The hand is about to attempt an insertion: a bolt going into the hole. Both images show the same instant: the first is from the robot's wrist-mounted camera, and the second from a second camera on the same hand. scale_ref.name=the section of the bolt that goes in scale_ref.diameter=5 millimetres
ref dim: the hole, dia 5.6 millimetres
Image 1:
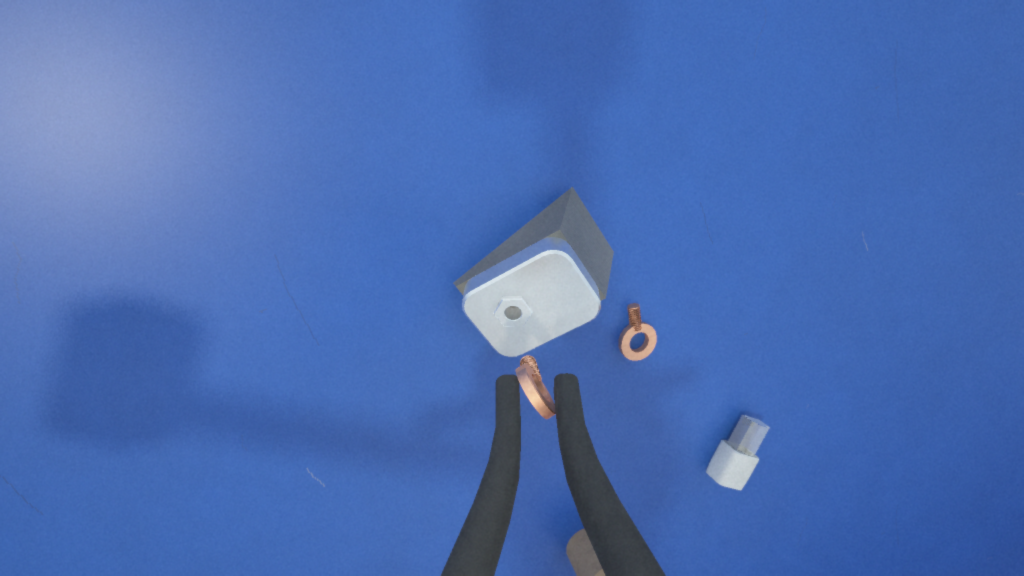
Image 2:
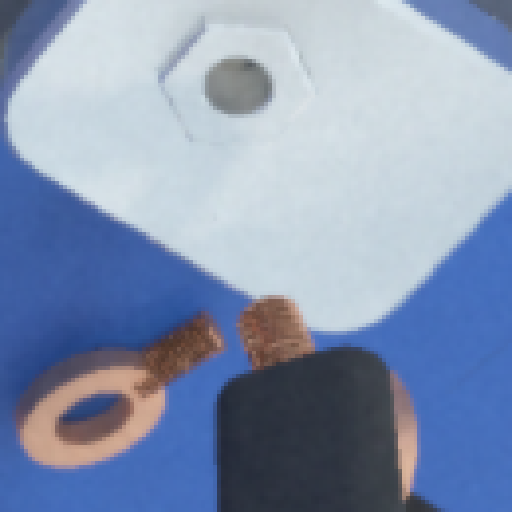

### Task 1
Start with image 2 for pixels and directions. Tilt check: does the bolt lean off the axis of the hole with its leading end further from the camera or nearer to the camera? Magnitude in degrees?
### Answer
5 degrees nearer

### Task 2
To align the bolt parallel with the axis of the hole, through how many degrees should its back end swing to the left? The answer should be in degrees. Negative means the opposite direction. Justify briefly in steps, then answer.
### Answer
Leading end at (268, 318)
10 mm back along its center line: (303, 410)
If it were straight, that would be at (273, 404)
The difference has a component of 30.2 px to the right
At about 14.08 px/mm, that's 30.2 / 14.08 = 2.1 mm
Its back end leans asin(2.1 / 10) = 12° that way, so its leading end points to the left
=> +12

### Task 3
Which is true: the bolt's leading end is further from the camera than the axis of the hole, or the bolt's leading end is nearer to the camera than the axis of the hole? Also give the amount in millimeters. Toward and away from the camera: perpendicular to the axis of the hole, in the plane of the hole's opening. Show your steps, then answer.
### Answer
Image 2: leading end at (268, 318), hole at (237, 88)
Image 1: leading end at (527, 362), hole at (513, 313)
Let g be the gap along the axis, d the offset away from image 2's camera, and s the offset to the right in image 2
s ≈ 1.6 mm
In image 2 it looks 17.2 mm out along the axis: 0.53 g + 0.85 d - 0.01 s = 17.2
In image 1 it looks 4.9 mm across the axis (right is positive): 0.96 d + 0.28 s = 4.9
Solving: g = 25.0 mm, d = 4.6 mm
=> 4.6 mm further

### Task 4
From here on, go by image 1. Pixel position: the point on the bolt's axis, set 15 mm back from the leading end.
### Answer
(535, 389)

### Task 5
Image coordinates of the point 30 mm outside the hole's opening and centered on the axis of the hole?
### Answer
(510, 373)

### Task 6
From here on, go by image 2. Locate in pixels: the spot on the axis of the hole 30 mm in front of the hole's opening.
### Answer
(246, 309)

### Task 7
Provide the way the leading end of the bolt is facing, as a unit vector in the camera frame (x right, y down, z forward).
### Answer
[-0.24, -0.57, 0.79]

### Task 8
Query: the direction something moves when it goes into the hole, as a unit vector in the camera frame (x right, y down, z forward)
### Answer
[-0.03, -0.52, 0.85]

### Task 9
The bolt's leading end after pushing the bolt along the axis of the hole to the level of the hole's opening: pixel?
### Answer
(258, 135)

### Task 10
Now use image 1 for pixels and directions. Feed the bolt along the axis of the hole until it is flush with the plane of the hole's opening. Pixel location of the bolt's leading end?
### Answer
(527, 313)
